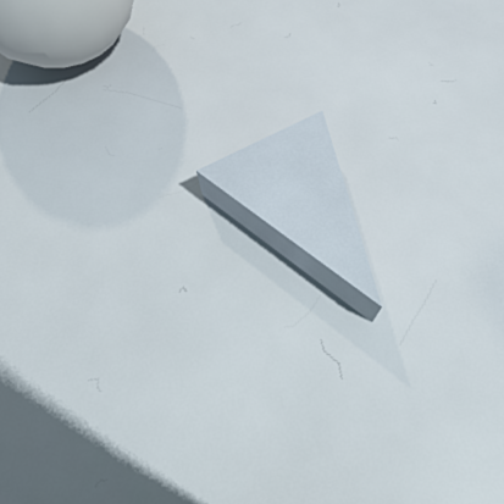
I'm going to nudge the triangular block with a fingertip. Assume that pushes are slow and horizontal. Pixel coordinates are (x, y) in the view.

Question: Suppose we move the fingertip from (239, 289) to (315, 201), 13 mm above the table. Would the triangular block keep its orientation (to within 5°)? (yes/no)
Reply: no
